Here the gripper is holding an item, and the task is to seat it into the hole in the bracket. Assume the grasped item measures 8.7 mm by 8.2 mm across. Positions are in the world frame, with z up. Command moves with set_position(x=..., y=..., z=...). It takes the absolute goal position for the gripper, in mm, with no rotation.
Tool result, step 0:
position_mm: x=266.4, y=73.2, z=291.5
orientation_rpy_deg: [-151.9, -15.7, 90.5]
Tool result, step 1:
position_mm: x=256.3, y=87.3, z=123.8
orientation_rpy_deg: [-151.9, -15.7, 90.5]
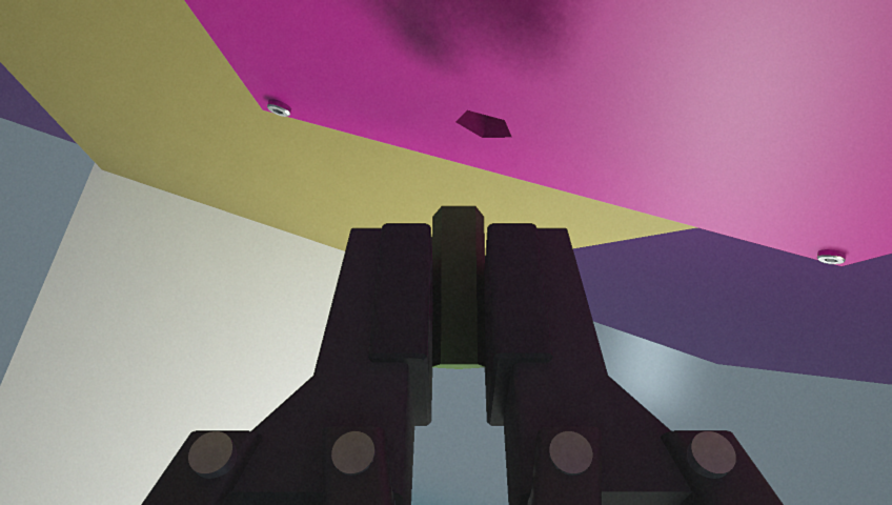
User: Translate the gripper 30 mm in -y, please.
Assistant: set_position(x=256.3, y=57.3, z=123.8)

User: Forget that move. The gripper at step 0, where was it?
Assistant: x=266.4, y=73.2, z=291.5

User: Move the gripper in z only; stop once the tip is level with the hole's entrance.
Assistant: set_position(x=256.3, y=87.3, z=107.8)
